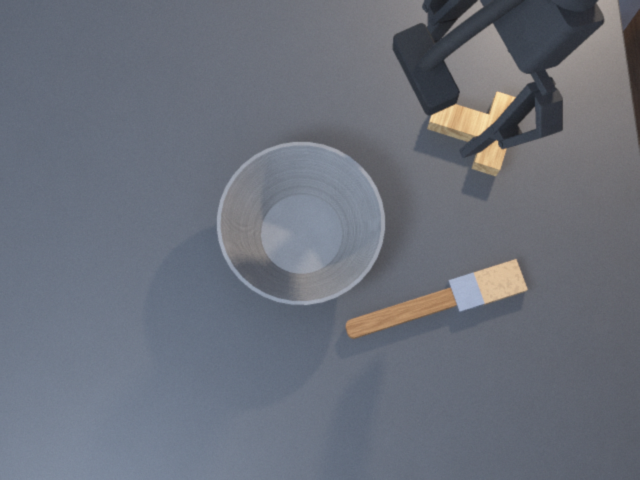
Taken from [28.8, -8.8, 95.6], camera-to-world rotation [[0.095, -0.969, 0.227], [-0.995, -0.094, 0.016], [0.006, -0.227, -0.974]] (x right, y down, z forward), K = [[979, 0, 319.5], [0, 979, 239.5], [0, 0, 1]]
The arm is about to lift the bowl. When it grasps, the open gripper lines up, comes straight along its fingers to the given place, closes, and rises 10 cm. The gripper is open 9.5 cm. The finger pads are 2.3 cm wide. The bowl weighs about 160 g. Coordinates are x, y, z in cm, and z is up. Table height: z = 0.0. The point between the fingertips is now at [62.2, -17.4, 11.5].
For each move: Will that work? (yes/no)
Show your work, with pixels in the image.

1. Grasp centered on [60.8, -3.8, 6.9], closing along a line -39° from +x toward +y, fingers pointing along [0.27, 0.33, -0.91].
Open fingertips: [259, 155] and [329, 88]
Their height above the table: 6.9 cm
Way in: clear.
Between the pads: nothing. They close 1.2 cm short of it.
Answer: no
